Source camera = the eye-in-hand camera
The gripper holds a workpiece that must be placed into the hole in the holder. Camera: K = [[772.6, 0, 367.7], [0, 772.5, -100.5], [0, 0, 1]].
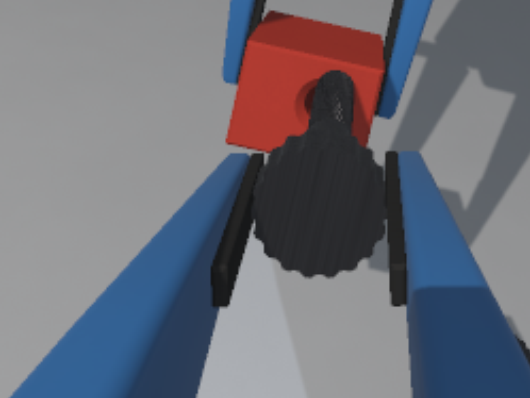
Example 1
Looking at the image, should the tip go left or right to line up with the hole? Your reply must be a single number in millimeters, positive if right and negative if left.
-1.7
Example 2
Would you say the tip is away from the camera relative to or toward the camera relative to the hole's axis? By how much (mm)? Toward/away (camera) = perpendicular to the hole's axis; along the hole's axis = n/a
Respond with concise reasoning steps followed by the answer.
Tip at (335, 87), hole at (323, 106)
Gap along the axis ≈ 1.8 mm
Pushed straight in, it lands at (335, 85)
Its miss has a component of 22.8 px toward the camera
Scale that way ≈ 4.77 px/mm
Offset = 22.8 / 4.77 = 4.8 mm
=> 4.8 mm toward
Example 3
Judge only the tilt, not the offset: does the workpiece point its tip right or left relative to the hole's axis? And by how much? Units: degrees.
1° left
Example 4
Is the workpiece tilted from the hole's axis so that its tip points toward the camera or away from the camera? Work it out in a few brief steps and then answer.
If it were straight, the workpiece would be seen about 16° from end-on
It's seen about 19° from end-on
Its tail end leans 19 - 16 = 3° away from the camera, so its tip points toward the camera
=> Toward
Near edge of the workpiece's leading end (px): (338, 69)
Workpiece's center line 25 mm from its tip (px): (329, 136)
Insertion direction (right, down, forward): [0.01, -0.04, 1.00]
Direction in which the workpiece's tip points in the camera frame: [0.00, -0.10, 1.00]
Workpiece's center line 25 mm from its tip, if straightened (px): (328, 129)
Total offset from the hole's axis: 5.1 mm
